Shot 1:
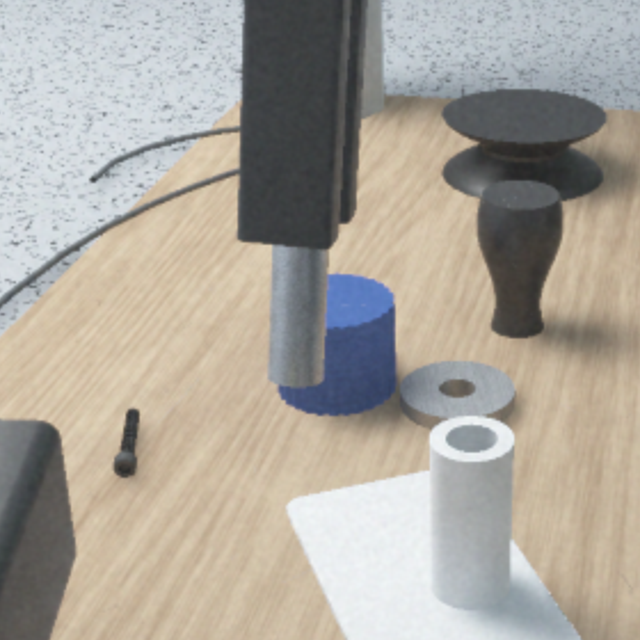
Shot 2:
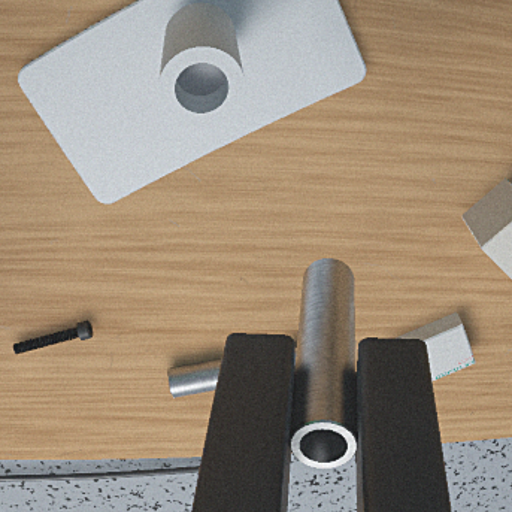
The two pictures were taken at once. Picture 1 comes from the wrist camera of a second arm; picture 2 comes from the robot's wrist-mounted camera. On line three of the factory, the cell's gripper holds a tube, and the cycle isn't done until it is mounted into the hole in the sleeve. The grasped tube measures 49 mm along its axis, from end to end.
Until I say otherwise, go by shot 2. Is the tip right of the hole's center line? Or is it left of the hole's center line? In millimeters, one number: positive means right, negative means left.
+18
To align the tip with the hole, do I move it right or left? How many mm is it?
18 mm left
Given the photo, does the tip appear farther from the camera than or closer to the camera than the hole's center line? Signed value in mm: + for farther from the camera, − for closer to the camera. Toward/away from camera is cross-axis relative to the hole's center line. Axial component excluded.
+38
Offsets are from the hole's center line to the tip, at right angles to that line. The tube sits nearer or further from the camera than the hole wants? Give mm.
Further, 38 mm.
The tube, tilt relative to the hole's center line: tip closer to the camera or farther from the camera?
Farther
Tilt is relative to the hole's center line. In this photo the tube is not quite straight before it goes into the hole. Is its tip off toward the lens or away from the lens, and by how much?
Away from the lens, 6°
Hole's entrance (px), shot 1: (471, 438)
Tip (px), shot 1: (295, 378)
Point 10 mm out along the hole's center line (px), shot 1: (472, 399)
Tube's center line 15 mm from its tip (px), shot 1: (298, 305)
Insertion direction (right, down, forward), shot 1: [-0.02, 0.87, 0.50]
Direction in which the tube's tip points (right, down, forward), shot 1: [-0.09, 0.94, 0.32]
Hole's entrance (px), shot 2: (201, 88)
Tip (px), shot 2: (328, 280)
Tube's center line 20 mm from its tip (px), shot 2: (326, 336)
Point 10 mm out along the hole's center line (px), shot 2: (202, 105)
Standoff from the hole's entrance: 28 mm
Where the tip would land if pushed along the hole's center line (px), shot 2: (308, 214)
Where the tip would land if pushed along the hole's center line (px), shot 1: (303, 493)
